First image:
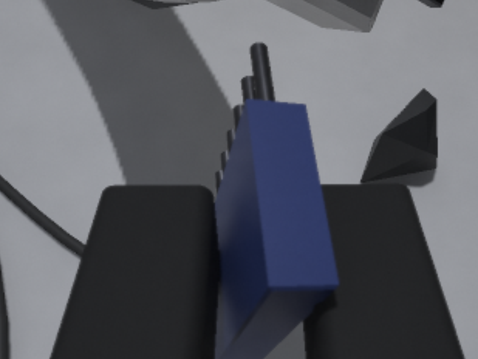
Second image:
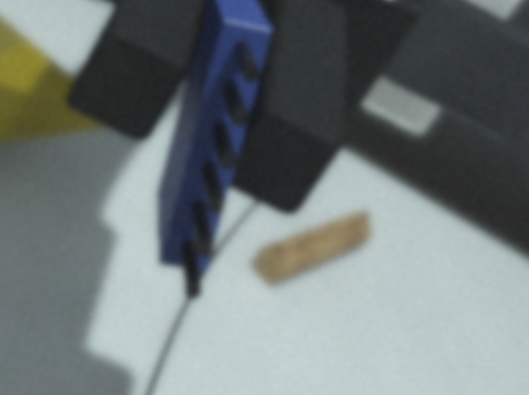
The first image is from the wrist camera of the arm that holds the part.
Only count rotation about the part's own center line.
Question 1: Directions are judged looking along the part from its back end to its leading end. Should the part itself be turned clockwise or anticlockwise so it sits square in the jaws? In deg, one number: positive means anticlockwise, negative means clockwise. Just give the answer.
13
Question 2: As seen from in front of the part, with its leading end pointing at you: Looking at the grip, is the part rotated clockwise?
No
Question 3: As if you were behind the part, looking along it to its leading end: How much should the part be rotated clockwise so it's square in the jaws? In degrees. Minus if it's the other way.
-13
